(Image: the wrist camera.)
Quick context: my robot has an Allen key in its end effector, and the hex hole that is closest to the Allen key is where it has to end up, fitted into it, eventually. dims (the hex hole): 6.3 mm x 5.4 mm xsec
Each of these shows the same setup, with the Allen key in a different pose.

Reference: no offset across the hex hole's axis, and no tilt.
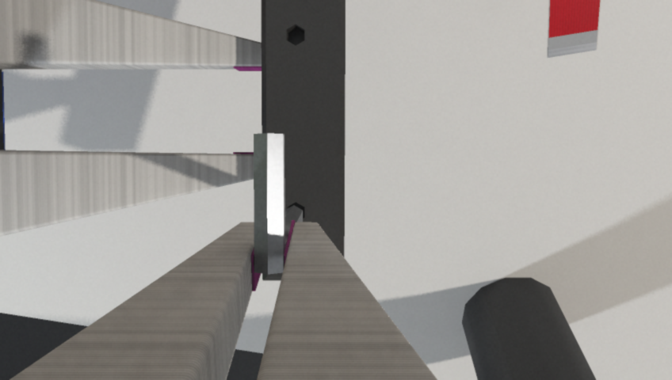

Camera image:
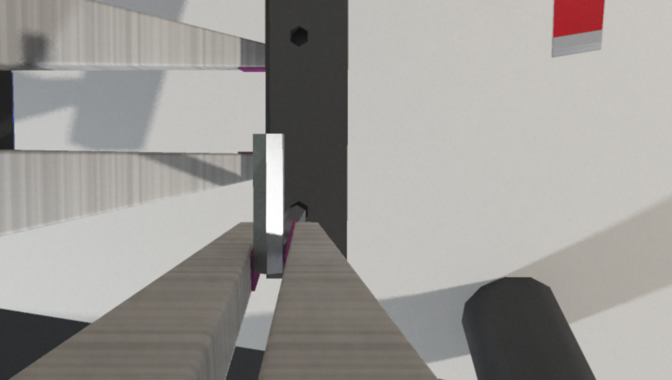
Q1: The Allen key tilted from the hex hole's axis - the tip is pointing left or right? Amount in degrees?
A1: 0°
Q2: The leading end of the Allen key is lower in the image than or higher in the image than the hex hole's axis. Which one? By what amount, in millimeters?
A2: 0 mm
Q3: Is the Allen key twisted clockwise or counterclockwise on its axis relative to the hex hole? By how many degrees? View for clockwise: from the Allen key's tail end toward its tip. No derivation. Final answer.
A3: 0°
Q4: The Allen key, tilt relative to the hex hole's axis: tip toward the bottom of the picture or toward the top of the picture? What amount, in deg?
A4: 0°
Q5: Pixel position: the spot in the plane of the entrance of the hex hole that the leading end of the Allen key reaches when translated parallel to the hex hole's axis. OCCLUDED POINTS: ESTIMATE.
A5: [299, 211]

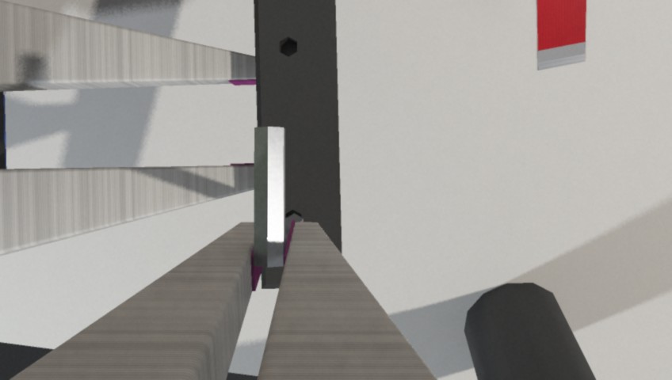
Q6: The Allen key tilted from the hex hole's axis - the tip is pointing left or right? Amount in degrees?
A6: 0°
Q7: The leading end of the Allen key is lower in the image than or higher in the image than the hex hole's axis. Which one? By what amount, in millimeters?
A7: 0 mm
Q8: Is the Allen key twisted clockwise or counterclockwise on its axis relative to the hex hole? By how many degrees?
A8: 2° clockwise
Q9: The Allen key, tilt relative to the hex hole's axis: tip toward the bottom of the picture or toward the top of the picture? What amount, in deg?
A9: 0°
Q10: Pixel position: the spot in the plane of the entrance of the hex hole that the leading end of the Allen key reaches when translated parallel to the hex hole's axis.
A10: [296, 221]

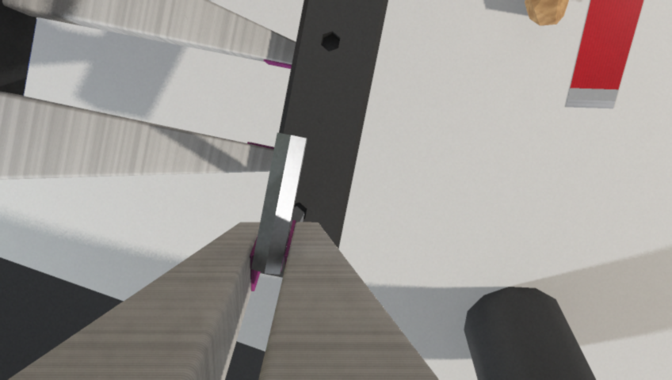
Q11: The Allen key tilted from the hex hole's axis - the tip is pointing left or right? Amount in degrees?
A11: 0°
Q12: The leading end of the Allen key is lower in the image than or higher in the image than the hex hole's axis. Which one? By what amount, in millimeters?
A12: 0 mm
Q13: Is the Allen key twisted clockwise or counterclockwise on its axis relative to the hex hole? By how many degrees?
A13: 0°
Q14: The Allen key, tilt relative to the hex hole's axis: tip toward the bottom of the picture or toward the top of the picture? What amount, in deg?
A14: 0°
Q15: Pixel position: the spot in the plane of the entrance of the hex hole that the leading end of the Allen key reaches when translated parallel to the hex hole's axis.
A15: [297, 212]
